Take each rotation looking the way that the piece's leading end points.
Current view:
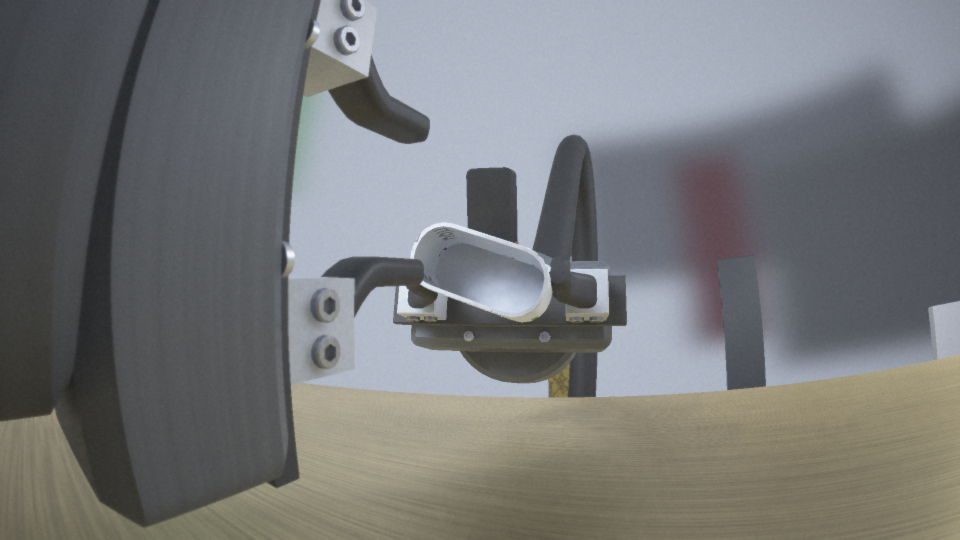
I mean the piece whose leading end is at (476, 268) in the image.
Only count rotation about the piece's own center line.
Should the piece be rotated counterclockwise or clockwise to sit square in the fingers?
clockwise
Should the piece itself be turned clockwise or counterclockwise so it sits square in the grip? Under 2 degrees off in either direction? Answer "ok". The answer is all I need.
clockwise
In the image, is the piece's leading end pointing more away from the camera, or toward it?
toward
